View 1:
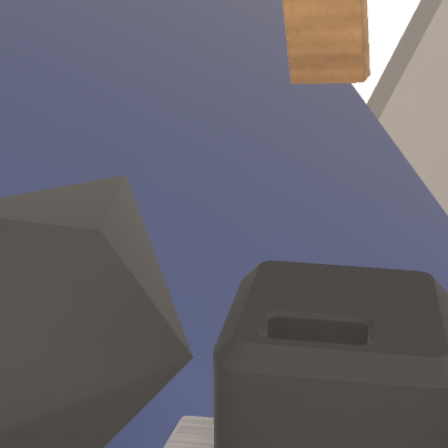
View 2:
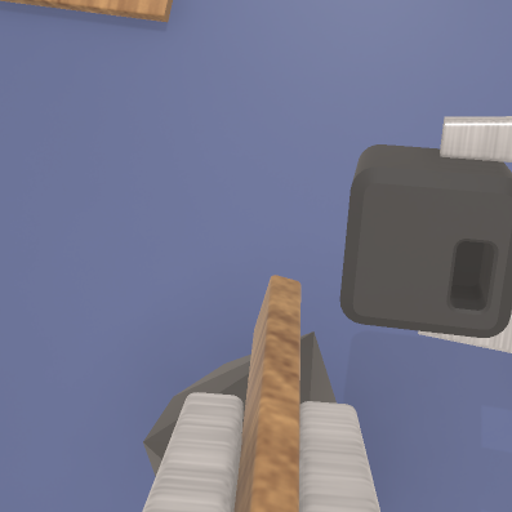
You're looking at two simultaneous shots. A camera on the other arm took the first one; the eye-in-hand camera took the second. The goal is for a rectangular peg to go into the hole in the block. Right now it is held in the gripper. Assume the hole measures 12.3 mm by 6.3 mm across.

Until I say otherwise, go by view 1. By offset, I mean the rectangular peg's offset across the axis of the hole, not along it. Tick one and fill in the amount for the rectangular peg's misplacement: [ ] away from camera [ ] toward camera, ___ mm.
Away from camera, 30.9 mm
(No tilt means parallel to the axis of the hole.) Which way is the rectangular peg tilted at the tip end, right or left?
Right
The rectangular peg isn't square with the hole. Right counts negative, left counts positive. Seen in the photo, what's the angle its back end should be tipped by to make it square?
-8°
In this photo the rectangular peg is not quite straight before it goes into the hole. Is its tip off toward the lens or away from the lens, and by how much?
Away from the lens, 6°
